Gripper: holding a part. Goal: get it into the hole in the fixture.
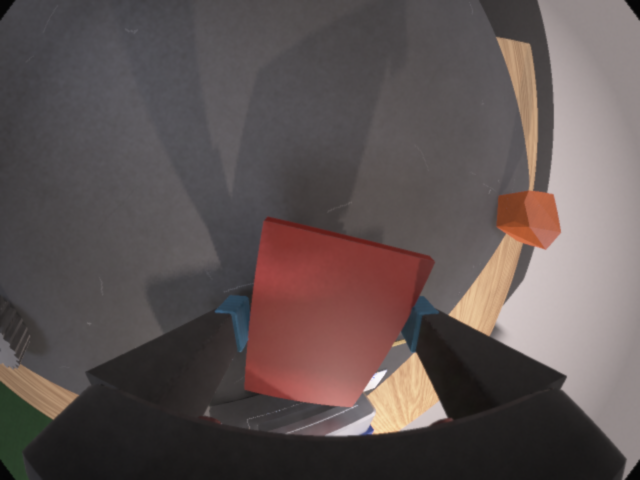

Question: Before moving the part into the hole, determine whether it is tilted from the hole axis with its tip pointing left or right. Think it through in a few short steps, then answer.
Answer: Tip at [299, 397]
50 mm back along its center line: [322, 337]
If it were straight, that would be at [289, 345]
The difference has a component of 33.7 px right
At about 2.49 px/mm, that's 33.7 / 2.49 = 13.5 mm
Its rear end leans asin(13.5 / 50) = 16° that way, so its tip points left
Answer: Left
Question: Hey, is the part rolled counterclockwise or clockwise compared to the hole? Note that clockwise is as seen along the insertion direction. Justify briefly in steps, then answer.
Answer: Across its tip, its midline runs from [245, 386] to [351, 403]
Matched to the hole, that would run from [245, 406] to [345, 385]
So it's rolled about 26° clockwise
Answer: Clockwise
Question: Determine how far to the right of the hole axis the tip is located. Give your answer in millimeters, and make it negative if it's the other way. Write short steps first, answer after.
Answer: Tip at [299, 397], hole at [302, 414]
Gap along the axis ≈ 33.9 mm
Pushed straight in, it lands at [303, 417]
Its miss has a component of 0.4 px right
Scale that way ≈ 1.52 px/mm
Offset = 0.4 / 1.52 = 0.3 mm
Answer: 0.3
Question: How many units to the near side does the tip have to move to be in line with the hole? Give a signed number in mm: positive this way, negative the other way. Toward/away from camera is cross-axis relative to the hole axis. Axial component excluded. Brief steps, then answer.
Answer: Tip at [299, 397], hole at [302, 414]
Gap along the axis ≈ 33.9 mm
Pushed straight in, it lands at [303, 417]
Its miss has a component of 2.5 px to the near side
Scale that way ≈ 1.32 px/mm
Offset = 2.5 / 1.32 = 1.9 mm
Answer: -1.9
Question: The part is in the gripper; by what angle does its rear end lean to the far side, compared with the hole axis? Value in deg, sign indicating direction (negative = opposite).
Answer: 3
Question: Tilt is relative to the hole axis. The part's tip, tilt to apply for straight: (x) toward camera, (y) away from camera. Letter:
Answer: y
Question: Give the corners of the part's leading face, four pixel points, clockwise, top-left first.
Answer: [246, 382], [351, 400], [351, 407], [244, 389]
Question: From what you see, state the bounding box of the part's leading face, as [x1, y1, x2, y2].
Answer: [244, 382, 351, 407]
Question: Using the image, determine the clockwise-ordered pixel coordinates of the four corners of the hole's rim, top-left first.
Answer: [256, 424], [341, 394], [346, 402], [259, 433]
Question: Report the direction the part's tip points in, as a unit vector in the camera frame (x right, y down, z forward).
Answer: [-0.24, 0.90, 0.35]
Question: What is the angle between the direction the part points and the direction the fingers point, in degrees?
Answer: 80°
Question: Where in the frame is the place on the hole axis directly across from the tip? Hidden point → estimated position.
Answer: [298, 394]
